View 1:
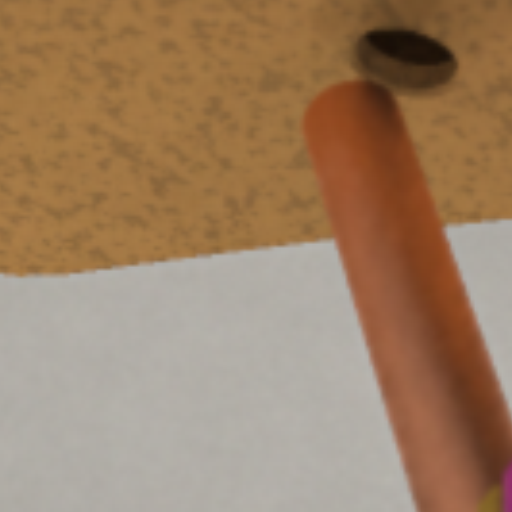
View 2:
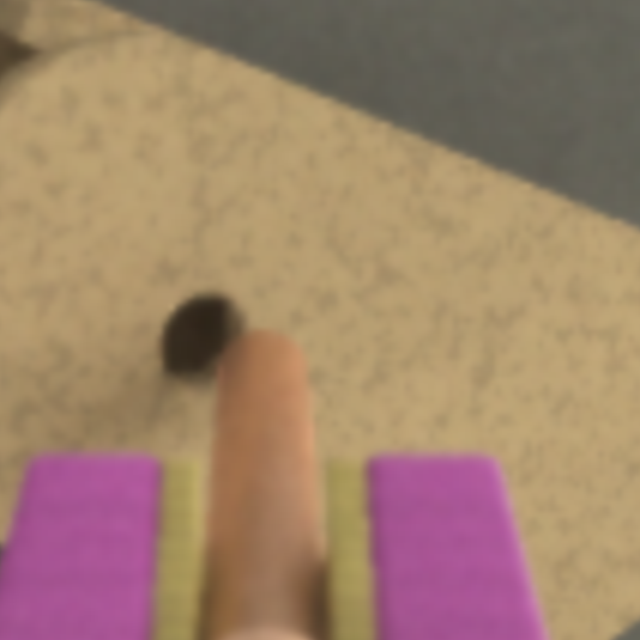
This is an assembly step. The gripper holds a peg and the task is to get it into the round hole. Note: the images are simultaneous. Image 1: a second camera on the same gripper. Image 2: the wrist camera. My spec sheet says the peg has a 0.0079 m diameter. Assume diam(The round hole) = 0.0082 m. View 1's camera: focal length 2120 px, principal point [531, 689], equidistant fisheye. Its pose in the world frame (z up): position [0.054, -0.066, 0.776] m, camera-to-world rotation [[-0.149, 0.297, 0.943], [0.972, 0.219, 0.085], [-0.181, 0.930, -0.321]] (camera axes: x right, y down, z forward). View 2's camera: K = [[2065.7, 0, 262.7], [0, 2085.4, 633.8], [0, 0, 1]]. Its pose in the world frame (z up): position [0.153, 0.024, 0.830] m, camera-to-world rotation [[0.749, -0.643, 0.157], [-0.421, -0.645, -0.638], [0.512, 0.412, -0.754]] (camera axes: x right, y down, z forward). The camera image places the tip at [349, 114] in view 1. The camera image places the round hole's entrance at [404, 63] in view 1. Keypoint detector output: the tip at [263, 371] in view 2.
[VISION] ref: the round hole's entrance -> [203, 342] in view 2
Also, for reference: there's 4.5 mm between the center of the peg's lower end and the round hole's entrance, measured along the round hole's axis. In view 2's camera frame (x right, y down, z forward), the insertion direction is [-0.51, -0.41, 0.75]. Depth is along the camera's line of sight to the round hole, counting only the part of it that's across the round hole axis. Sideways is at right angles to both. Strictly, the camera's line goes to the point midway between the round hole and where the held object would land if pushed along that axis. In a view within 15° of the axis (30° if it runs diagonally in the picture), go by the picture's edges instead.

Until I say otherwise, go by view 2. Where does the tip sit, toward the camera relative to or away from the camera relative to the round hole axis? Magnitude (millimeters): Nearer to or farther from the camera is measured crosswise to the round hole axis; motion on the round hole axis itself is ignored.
Away, 3.8 mm

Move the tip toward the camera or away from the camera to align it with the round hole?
Toward

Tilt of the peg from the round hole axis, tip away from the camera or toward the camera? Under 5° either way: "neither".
Away
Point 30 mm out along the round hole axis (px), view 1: [318, 396]
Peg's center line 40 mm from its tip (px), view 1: [464, 462]
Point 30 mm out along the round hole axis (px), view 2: [395, 462]
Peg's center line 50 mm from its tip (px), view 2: [263, 567]
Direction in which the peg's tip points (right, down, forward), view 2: [0.00, -0.37, 0.93]
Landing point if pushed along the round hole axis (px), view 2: [237, 355]
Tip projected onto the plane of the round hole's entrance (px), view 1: [361, 68]

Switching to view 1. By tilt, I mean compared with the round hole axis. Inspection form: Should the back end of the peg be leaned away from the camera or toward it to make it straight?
The back end should be leaned 25° away from the camera.

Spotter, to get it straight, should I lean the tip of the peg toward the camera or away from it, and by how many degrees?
Toward the camera, 25°

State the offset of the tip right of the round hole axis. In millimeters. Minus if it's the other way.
-3.2

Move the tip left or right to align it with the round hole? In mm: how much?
Right, 3.2 mm
